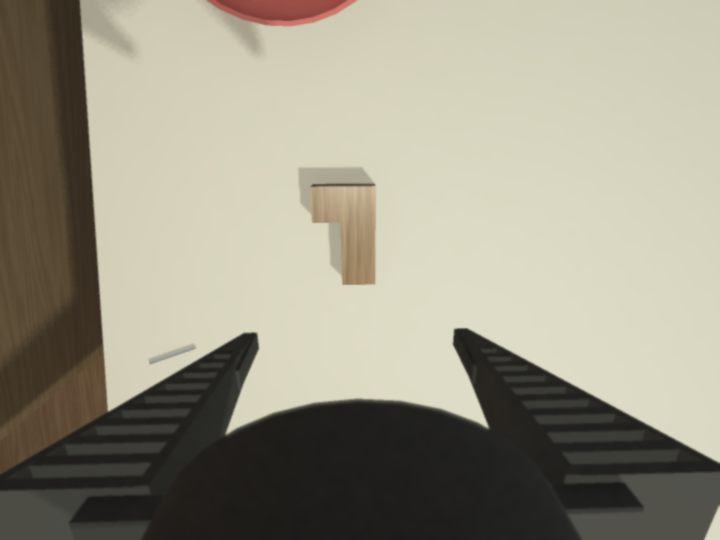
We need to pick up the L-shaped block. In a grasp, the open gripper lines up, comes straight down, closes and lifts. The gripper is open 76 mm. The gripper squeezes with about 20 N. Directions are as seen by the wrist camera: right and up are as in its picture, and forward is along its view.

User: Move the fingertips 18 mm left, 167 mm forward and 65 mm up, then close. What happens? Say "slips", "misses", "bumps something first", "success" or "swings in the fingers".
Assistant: success

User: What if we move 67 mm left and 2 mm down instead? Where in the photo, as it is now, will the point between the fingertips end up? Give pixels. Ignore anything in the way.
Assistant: (184, 343)

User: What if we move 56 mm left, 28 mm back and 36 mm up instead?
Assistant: (176, 239)
